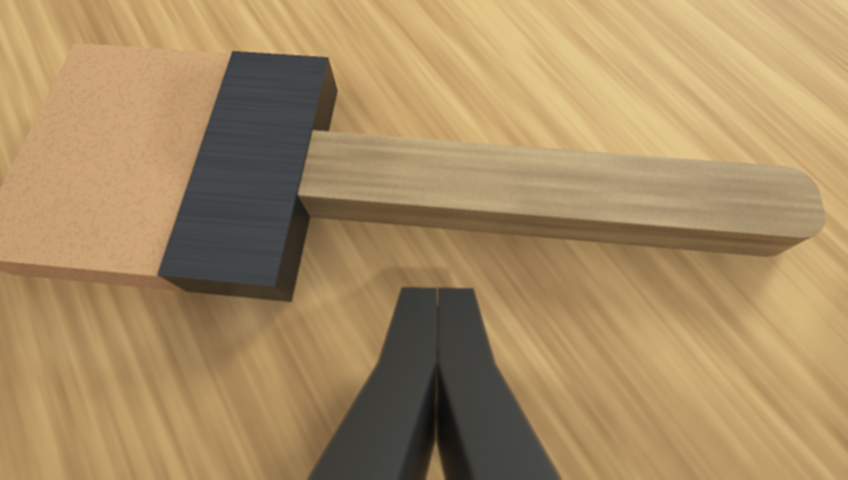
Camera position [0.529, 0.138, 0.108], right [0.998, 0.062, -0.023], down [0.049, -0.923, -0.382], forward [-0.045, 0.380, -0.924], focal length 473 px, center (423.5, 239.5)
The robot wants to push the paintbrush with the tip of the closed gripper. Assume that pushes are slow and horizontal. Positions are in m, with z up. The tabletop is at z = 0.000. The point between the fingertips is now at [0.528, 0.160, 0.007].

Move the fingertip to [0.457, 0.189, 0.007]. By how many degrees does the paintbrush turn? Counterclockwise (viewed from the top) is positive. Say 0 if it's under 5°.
-17

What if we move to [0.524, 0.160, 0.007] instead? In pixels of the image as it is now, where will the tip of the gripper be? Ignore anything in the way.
[420, 323]

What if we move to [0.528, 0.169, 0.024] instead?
[439, 259]
